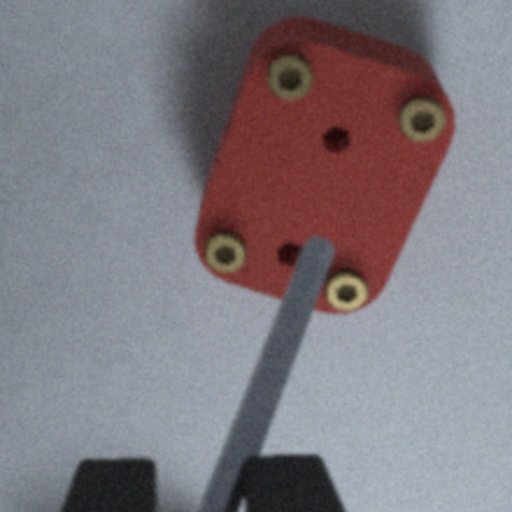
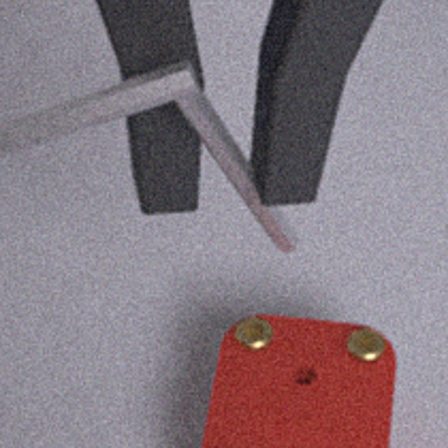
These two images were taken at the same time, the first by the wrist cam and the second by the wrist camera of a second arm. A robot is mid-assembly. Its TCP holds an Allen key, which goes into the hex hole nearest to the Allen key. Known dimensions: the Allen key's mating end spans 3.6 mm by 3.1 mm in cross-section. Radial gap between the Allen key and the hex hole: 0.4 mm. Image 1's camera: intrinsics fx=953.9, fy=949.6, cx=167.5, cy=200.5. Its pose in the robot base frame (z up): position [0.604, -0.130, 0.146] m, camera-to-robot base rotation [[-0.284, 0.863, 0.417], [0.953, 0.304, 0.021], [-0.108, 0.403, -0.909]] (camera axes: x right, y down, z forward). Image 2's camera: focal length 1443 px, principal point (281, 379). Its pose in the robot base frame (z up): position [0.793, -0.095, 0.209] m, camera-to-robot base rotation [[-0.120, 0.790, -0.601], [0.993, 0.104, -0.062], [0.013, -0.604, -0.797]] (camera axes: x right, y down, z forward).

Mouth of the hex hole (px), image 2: (304, 375)
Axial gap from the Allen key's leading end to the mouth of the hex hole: 33.7 mm
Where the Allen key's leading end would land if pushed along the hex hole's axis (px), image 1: (311, 141)
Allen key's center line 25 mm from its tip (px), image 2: (250, 188)
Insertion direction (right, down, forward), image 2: [-0.01, 0.60, 0.80]
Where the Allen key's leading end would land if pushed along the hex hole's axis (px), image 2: (284, 379)
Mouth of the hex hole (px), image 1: (336, 140)

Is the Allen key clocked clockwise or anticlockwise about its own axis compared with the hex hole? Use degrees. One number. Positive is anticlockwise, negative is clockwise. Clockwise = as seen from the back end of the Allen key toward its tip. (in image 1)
+19

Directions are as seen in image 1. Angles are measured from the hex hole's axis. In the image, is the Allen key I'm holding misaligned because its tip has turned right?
Yes

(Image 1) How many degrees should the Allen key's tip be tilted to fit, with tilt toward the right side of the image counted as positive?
-20°
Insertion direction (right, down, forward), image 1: [0.11, -0.40, 0.91]
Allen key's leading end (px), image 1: (320, 245)
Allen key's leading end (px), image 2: (287, 243)

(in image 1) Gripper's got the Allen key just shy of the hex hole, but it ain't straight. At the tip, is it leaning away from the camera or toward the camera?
Toward

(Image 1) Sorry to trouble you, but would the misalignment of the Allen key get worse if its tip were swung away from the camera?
No
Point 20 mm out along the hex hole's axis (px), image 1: (344, 195)
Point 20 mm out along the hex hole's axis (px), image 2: (307, 298)

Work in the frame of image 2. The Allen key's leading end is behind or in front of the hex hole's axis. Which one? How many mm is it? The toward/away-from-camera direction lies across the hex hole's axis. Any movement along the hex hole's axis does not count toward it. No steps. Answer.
1.0 mm in front

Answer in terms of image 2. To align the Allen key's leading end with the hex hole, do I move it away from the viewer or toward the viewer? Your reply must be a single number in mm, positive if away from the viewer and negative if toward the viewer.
+1.0
